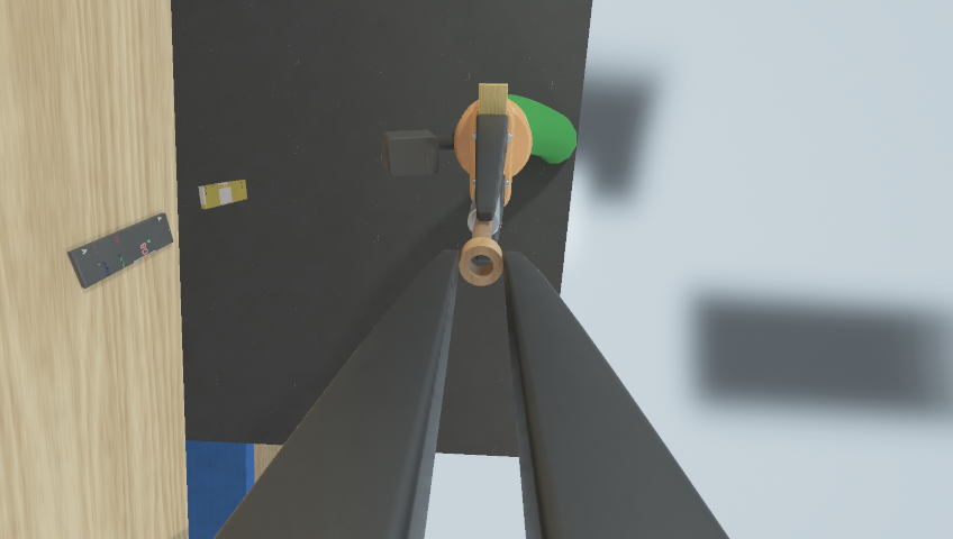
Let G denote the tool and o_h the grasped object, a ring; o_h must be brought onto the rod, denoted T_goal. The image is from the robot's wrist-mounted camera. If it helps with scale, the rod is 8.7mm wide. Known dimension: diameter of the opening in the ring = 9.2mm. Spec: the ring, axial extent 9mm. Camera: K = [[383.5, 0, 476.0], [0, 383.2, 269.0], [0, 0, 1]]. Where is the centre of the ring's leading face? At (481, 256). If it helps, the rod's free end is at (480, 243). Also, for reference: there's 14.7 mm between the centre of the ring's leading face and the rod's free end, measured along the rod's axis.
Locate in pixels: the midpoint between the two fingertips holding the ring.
(481, 258)

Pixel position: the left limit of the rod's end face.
(474, 242)

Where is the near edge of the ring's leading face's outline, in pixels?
(483, 236)

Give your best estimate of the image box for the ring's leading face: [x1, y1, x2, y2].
[460, 236, 502, 274]

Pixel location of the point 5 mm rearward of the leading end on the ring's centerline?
(481, 261)

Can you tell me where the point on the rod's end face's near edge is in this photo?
(481, 237)

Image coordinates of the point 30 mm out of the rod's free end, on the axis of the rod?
(477, 274)

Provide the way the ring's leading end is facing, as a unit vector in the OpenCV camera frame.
[0.02, -0.43, 0.90]

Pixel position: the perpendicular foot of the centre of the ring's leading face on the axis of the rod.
(479, 257)

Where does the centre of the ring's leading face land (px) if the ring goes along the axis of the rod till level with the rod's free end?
(482, 242)

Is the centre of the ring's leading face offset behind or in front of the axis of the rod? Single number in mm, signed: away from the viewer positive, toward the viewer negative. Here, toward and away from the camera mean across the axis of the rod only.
-1
